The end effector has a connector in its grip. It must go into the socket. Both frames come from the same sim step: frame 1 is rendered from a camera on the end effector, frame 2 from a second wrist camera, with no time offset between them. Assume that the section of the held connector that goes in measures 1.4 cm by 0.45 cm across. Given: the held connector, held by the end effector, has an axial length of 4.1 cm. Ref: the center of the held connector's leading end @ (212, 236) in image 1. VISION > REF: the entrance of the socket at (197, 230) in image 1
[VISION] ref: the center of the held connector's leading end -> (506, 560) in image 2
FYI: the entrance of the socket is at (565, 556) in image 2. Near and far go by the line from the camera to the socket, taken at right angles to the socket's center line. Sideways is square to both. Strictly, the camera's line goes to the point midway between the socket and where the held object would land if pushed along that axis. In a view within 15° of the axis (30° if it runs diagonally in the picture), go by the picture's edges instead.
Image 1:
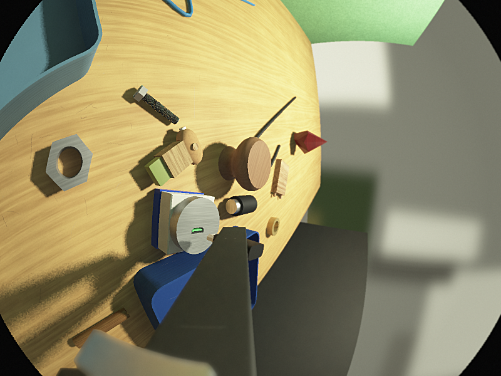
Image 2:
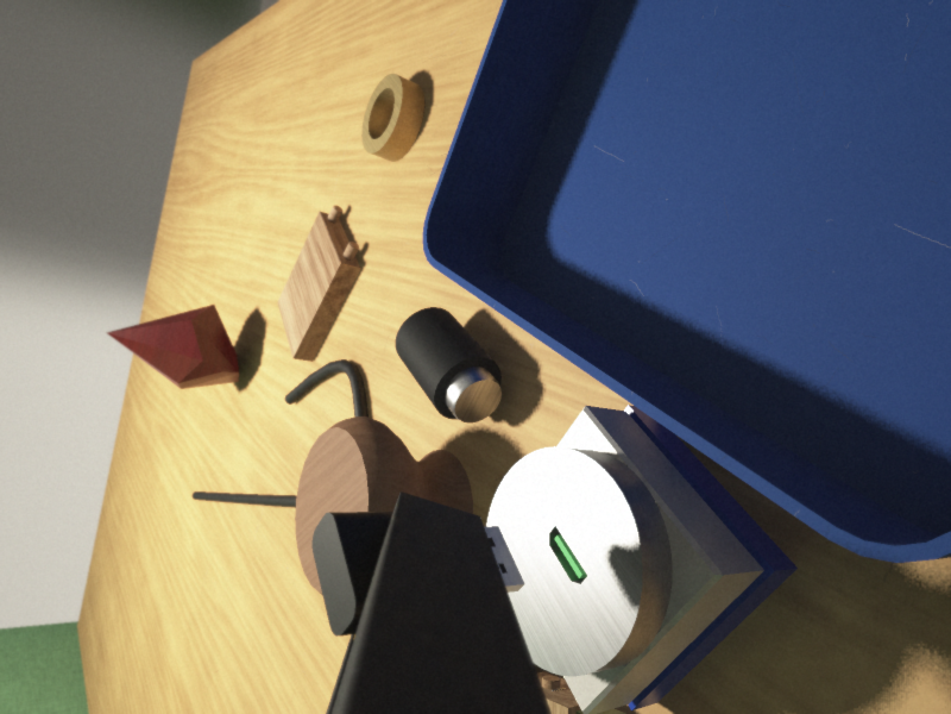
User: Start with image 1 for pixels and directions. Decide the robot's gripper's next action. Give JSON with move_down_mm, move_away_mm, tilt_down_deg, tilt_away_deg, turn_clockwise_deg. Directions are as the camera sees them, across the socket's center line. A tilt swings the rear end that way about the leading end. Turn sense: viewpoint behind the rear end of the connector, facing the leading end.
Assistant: {"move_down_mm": -0.1, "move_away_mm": 0.0, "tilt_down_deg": 0, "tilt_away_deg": 0, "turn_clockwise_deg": -6}
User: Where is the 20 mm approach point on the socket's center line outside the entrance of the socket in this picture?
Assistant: (214, 237)
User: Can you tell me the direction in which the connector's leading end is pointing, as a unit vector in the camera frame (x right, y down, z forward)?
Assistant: [-0.85, -0.11, 0.52]
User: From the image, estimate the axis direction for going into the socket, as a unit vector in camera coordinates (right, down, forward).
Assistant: [-0.85, -0.11, 0.52]
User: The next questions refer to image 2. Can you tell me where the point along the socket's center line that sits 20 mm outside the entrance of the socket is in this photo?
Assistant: (500, 560)
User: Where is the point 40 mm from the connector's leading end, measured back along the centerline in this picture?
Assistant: (335, 571)
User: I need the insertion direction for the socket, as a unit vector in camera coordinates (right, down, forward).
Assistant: [0.78, 0.14, 0.61]
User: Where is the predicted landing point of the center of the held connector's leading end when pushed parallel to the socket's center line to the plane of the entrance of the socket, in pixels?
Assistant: (565, 556)
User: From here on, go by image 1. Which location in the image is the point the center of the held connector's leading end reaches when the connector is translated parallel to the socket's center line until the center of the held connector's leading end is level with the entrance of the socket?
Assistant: (197, 230)
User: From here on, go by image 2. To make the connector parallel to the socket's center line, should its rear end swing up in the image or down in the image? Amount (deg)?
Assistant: 0 deg
